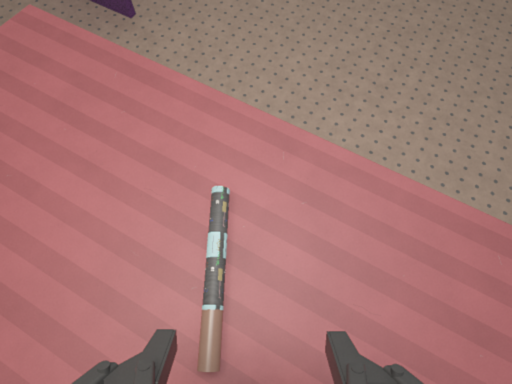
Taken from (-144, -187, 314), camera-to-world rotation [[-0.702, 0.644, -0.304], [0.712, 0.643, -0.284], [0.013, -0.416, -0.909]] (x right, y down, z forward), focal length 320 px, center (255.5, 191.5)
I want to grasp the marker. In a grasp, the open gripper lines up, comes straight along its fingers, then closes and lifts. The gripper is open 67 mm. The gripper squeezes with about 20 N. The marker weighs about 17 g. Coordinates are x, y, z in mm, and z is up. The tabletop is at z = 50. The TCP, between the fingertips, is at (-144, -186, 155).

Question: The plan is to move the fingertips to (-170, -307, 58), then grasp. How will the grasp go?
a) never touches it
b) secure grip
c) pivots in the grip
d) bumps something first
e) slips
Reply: d

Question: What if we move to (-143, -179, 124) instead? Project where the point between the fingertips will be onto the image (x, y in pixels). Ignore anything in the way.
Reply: (259, 351)

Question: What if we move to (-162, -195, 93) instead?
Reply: (261, 307)
